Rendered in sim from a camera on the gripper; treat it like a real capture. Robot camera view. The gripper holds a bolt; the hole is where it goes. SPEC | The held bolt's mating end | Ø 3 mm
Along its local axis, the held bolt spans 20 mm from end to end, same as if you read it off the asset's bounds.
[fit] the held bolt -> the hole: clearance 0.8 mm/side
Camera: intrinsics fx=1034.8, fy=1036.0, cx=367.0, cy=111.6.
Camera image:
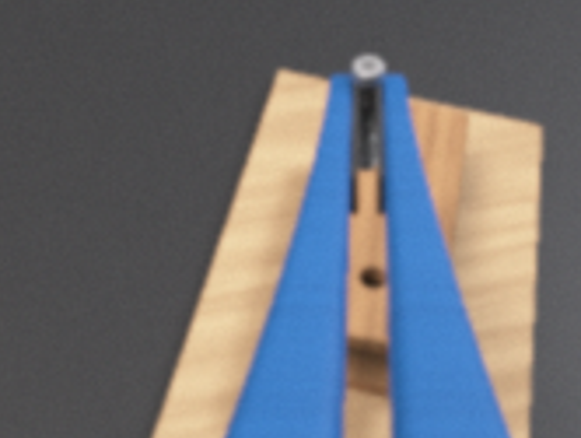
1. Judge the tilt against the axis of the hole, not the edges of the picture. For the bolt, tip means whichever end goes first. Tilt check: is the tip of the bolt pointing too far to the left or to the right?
right
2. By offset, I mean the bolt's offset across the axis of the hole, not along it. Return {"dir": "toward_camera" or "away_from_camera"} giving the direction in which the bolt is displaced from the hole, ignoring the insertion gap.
{"dir": "away_from_camera"}
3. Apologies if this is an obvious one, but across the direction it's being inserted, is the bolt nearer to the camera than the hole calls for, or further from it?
further
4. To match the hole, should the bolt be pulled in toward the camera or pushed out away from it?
Pulled in
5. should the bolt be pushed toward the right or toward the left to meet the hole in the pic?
toward the right
